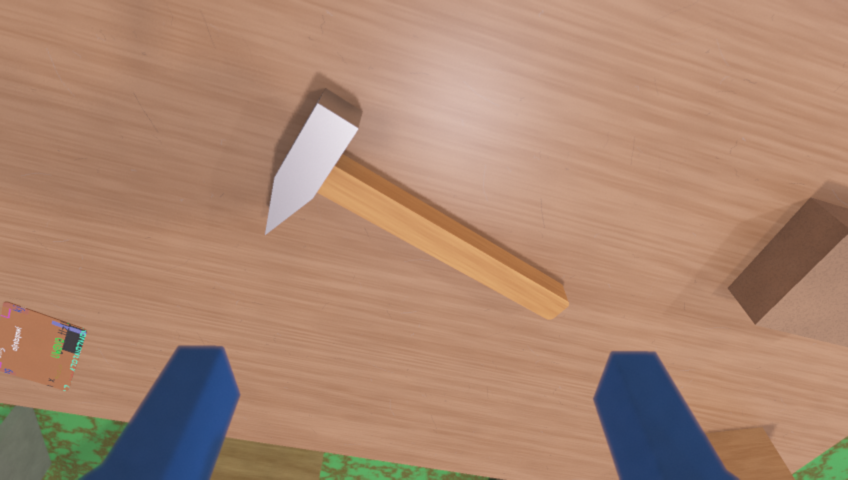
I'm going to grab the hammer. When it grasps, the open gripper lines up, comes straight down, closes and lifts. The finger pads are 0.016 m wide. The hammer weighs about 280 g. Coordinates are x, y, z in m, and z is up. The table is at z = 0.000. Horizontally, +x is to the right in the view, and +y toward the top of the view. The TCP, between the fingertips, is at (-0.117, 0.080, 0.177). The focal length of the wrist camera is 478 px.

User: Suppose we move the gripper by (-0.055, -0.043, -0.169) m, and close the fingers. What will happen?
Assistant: It's held firmly, and lifts cleanly.

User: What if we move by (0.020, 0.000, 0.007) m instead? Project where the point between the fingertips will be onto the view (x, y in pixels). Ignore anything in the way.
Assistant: (519, 402)

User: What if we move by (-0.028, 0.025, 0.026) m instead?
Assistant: (197, 413)
